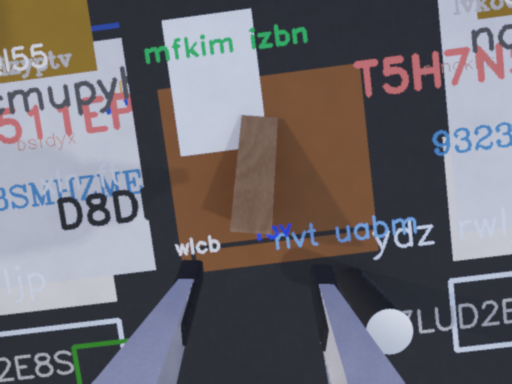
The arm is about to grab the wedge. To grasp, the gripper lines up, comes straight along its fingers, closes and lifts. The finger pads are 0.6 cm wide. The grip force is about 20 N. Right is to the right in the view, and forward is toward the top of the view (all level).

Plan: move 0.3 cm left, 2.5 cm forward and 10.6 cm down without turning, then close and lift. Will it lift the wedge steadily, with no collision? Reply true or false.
true

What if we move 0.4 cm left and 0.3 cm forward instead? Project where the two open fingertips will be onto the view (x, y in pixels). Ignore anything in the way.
(192, 261) and (298, 265)

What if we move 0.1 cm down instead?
(204, 268) and (309, 272)

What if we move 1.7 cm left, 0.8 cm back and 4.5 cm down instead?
(184, 259) and (263, 262)

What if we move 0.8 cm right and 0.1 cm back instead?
(223, 271) and (329, 275)

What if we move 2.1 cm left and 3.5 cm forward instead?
(147, 179) and (255, 183)

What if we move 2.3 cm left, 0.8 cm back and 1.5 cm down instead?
(156, 277) and (250, 281)

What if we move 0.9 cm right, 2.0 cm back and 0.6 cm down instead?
(228, 313) and (328, 317)
